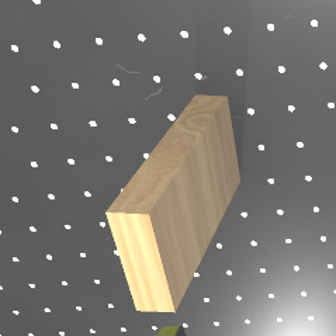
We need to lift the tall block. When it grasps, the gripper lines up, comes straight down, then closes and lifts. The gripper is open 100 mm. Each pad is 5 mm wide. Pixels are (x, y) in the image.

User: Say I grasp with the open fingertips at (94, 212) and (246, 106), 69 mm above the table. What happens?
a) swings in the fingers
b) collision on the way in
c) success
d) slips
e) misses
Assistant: d
